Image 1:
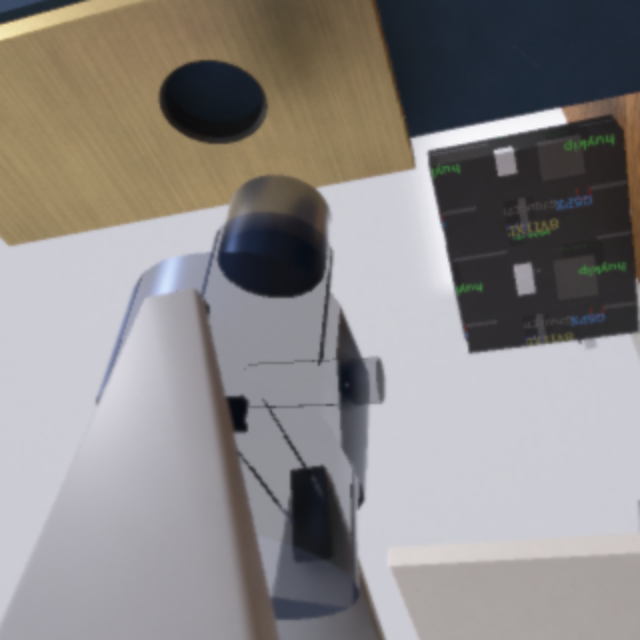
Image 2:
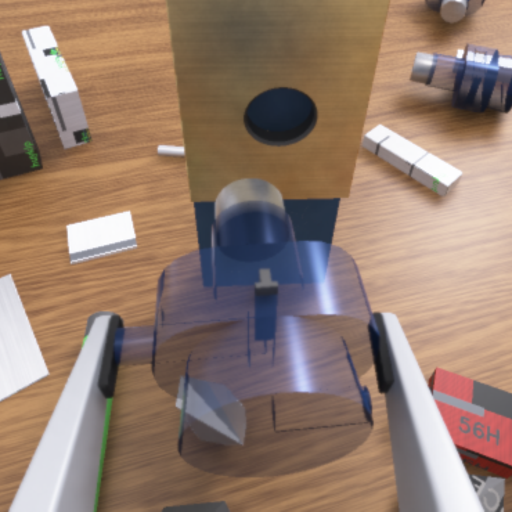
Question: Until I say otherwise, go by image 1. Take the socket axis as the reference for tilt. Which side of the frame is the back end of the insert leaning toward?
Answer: Left
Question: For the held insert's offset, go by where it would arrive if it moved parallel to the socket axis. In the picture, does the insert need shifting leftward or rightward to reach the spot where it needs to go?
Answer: It needs shifting leftward.
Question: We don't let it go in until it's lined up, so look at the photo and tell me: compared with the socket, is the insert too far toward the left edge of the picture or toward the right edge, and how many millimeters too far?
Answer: Toward the right edge, 16 mm
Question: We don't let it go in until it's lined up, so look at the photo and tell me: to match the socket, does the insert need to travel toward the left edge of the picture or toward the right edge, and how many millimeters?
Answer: Toward the left edge, 16 mm
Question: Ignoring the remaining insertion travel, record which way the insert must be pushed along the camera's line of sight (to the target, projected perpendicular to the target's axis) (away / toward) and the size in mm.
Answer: Toward, 5 mm
